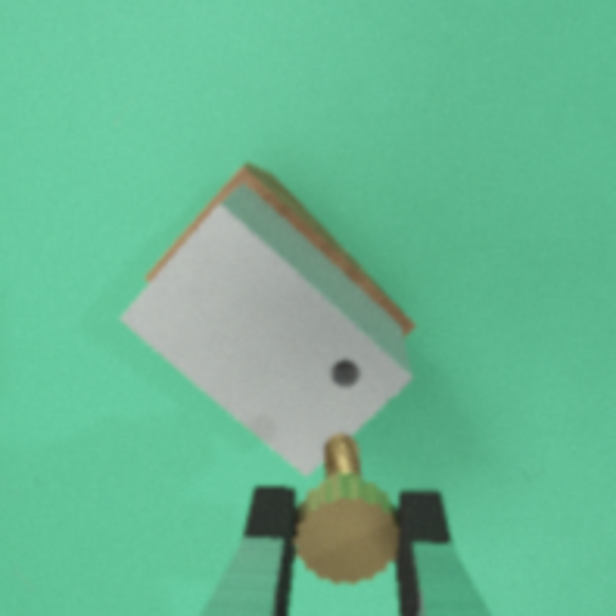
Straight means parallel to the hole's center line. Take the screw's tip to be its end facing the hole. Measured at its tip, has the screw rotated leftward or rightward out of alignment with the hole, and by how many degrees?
Leftward, 2°
